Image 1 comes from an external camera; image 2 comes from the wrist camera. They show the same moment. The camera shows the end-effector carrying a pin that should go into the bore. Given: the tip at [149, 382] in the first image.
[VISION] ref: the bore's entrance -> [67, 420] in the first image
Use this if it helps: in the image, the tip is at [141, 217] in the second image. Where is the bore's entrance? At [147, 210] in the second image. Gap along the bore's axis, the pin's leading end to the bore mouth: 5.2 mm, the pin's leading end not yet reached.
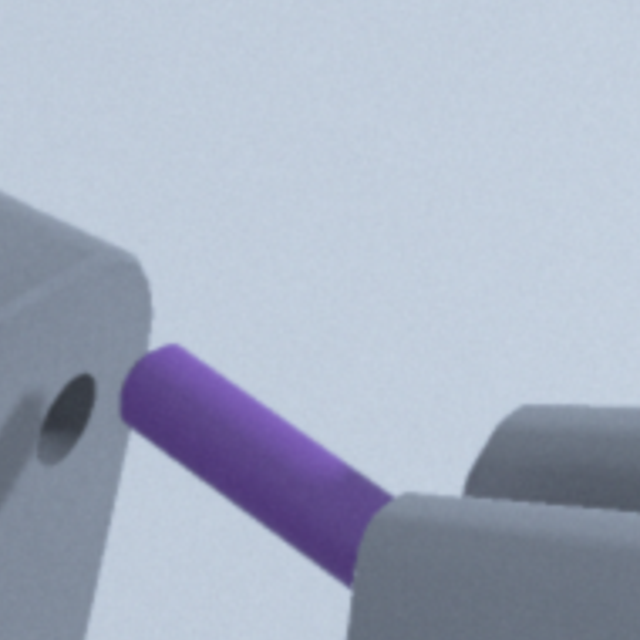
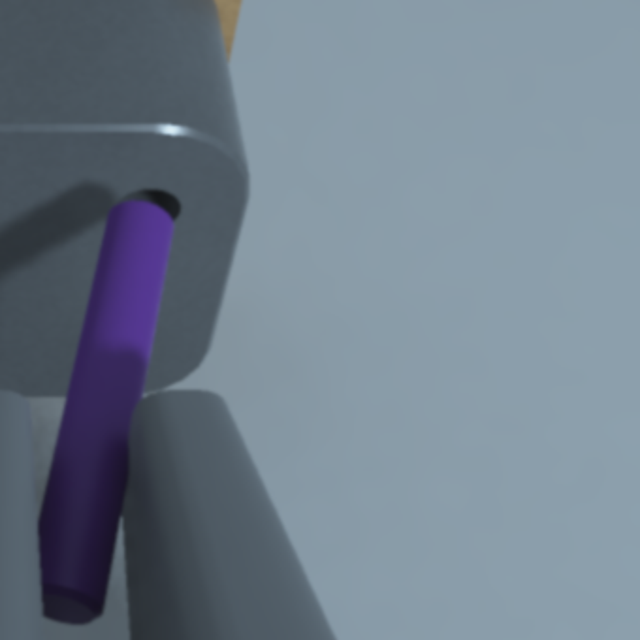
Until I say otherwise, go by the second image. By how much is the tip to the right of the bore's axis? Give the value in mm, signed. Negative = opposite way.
-0.6
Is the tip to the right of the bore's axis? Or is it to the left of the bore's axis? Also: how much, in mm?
left, 0.6 mm
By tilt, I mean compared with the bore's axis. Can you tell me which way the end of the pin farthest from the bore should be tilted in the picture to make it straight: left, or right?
Right
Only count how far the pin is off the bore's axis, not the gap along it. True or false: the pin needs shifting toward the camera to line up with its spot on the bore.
False
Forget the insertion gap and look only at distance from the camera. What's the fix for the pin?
Move it away from the camera.
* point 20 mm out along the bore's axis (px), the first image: [372, 574]
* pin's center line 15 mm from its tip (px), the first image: [343, 522]
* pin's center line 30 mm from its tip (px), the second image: [68, 573]
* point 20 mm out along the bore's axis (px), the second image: [171, 416]
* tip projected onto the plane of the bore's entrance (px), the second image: [135, 168]
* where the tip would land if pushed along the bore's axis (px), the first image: [70, 343]
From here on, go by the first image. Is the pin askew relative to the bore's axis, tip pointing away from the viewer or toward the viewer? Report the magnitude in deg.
away, 12 degrees
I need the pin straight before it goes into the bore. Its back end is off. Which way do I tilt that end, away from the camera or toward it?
Away from the camera.
